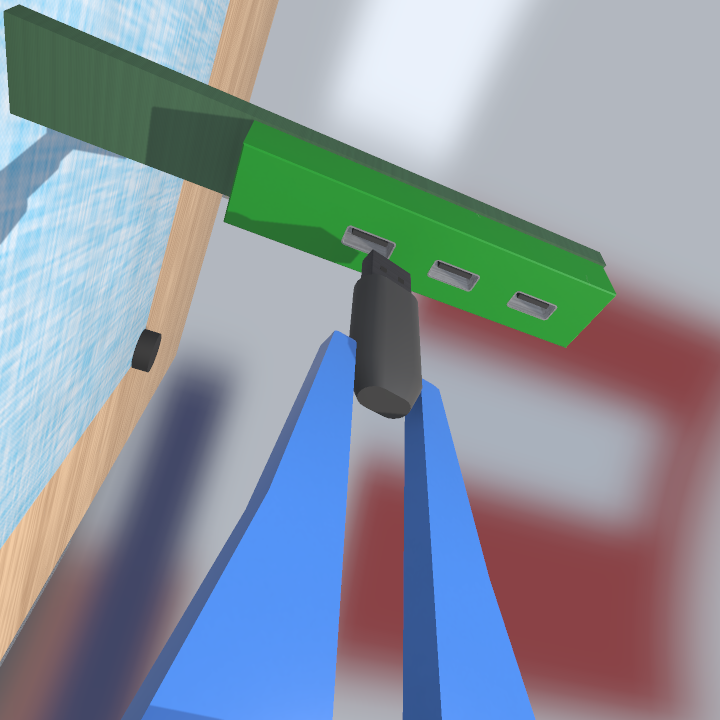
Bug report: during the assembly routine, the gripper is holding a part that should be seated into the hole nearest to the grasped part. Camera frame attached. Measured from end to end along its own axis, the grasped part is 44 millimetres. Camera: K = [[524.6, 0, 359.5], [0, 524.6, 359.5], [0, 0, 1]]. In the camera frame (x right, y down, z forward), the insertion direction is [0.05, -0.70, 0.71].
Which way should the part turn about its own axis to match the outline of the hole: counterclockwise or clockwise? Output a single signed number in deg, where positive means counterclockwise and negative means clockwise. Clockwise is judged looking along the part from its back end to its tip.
13.8

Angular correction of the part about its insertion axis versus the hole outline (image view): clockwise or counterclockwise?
counterclockwise

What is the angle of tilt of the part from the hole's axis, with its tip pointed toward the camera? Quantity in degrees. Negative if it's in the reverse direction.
0.0

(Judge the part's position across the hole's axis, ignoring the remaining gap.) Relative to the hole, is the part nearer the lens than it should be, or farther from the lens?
Farther

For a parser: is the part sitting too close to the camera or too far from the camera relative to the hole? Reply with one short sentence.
It is too far from the camera.
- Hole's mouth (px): (368, 243)
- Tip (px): (386, 267)
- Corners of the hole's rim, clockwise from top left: (349, 226), (395, 244), (386, 259), (342, 242)
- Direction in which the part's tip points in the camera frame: [0.05, -0.70, 0.71]
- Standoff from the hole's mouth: 7.3 mm
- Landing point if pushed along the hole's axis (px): (387, 251)
